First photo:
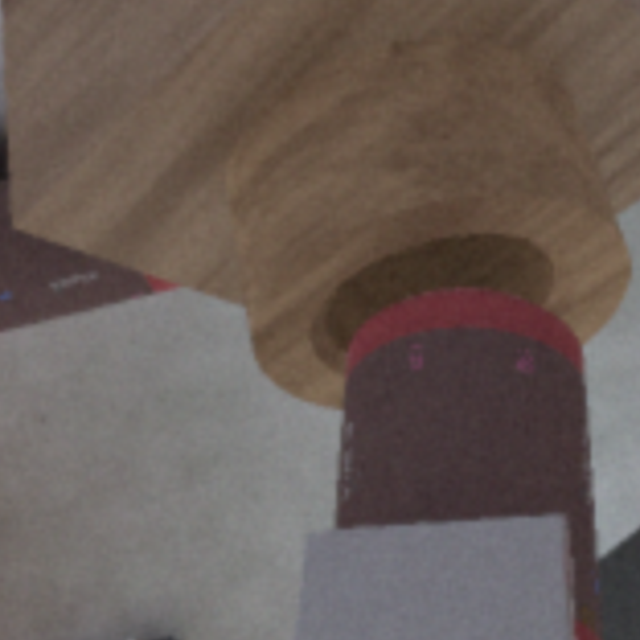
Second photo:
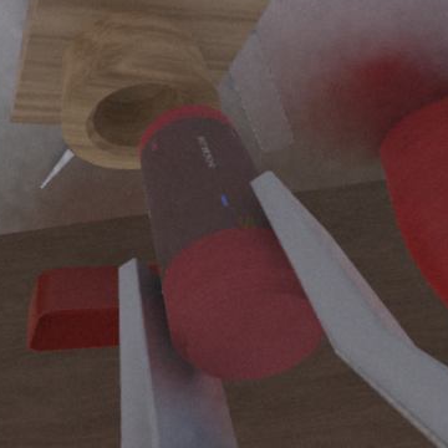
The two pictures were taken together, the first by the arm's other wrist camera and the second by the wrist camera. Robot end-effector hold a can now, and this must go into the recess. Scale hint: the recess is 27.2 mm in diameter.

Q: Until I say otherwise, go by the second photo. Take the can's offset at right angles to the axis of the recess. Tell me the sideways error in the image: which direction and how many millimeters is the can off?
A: Right, 9.9 mm
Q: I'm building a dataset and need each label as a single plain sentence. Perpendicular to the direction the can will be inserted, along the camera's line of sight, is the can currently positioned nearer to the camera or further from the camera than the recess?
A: It is positioned nearer to the camera.
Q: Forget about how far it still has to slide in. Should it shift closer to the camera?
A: No
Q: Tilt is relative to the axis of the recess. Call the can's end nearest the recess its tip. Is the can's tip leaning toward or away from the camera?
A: It's leaning away from the camera.
